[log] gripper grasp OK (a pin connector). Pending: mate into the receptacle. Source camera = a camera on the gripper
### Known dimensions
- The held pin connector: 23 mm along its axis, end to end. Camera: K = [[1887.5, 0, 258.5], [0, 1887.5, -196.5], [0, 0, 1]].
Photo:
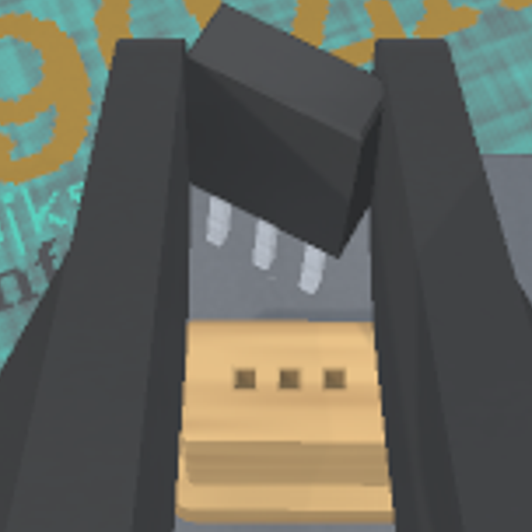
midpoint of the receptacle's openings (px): (289, 378)
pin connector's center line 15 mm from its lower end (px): (280, 138)
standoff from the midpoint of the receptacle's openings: 26.3 mm
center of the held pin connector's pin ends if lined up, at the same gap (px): (287, 221)
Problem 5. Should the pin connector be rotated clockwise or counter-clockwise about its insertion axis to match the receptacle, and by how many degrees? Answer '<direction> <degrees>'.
counter-clockwise 27.4
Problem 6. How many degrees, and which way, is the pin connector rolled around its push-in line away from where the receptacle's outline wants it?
27.4° clockwise.
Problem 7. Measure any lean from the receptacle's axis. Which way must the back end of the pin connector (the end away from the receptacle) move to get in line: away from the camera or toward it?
Toward it
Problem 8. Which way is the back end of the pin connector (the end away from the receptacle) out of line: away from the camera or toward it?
Away from the camera
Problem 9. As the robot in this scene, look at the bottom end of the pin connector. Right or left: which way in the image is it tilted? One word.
left
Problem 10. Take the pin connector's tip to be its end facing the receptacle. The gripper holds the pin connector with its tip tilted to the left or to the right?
The tip is tilted to the left.
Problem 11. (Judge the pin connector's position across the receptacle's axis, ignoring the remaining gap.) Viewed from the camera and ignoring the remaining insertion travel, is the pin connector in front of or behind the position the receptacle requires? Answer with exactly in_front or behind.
in_front
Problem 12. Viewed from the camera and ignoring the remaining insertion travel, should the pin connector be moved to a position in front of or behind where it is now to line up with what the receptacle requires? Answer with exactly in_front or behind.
behind
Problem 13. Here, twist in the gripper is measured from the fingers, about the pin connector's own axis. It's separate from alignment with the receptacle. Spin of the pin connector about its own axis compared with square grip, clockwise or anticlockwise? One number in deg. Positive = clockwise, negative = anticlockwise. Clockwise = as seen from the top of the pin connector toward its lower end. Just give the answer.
28.1
